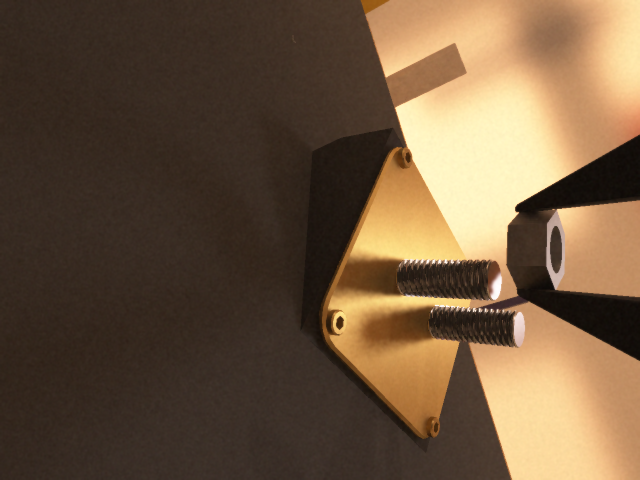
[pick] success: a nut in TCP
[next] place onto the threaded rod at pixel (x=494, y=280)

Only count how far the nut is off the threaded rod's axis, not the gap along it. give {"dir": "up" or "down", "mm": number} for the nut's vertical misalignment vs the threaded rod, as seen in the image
{"dir": "up", "mm": 8.7}
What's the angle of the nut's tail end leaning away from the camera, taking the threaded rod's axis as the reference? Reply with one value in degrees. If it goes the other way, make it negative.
0
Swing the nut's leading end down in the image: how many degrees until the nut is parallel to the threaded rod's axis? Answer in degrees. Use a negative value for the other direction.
0
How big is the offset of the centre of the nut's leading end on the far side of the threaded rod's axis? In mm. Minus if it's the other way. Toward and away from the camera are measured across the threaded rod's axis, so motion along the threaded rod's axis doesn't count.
5.4
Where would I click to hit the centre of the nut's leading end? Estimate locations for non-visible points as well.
(517, 249)
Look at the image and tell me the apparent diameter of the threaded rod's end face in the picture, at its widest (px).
41 px
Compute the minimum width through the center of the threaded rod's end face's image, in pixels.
14 px
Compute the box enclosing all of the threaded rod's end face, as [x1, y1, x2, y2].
[487, 259, 501, 300]
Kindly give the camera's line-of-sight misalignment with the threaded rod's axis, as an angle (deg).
71°
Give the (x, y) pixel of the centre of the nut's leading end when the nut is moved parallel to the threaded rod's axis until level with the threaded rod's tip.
(501, 250)
